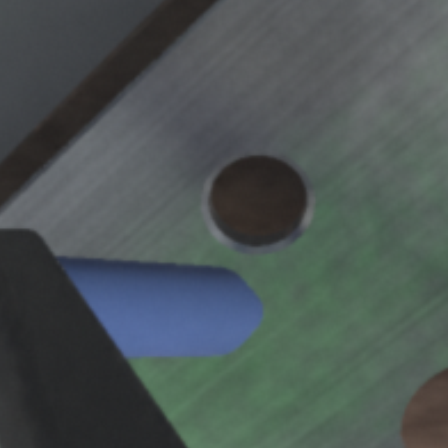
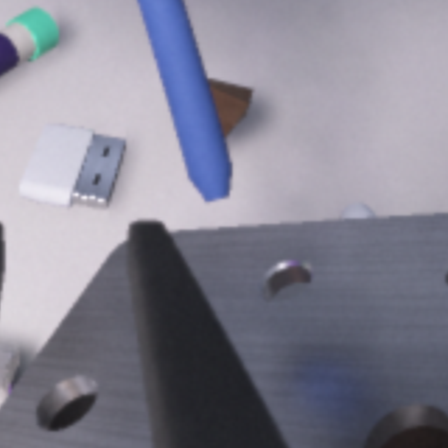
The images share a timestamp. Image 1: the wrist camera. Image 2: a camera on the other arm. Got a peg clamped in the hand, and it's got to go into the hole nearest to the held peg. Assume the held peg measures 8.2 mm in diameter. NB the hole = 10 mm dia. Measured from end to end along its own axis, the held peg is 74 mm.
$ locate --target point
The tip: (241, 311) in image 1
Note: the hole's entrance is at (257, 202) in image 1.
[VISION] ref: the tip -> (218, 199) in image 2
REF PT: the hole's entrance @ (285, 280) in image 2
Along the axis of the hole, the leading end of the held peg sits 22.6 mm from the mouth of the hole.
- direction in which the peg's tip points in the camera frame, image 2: [0.25, 0.97, -0.01]
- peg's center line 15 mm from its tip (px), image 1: (149, 309)
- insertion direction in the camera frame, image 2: [0.49, 0.74, 0.46]
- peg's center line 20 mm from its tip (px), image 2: (187, 91)
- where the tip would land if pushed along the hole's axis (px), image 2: (263, 291)
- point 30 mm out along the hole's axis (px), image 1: (246, 286)
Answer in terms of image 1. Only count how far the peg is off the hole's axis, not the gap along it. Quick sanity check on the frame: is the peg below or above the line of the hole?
Below
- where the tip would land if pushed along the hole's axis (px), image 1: (250, 245)
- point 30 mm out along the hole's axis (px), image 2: (225, 153)
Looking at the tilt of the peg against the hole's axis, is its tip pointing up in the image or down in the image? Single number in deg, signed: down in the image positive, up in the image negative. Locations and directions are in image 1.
13
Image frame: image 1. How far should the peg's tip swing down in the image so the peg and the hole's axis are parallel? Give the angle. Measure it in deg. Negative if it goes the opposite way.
-13
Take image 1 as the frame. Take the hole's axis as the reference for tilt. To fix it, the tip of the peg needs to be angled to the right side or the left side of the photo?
It needs to be angled to the left side.
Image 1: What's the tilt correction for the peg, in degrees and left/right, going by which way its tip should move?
30° left
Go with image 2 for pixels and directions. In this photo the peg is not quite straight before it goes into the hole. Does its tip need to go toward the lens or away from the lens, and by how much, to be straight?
Away from the lens, 31°
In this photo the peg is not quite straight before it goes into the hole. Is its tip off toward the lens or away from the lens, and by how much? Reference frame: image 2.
Toward the lens, 31°
